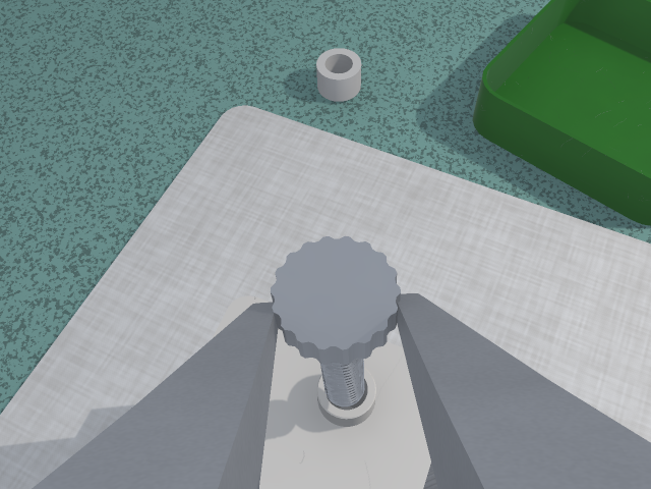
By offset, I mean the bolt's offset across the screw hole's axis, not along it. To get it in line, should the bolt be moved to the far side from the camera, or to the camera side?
To the far side from the camera, 2.7 mm.
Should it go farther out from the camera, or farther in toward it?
Farther out from the camera, 2.7 mm.
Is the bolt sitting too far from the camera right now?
No
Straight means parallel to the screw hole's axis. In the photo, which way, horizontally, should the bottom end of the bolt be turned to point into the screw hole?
Left
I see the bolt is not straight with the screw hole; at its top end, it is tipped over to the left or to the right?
It is tipped to the left.
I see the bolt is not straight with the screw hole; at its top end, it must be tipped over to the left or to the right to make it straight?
It must be tipped to the right.
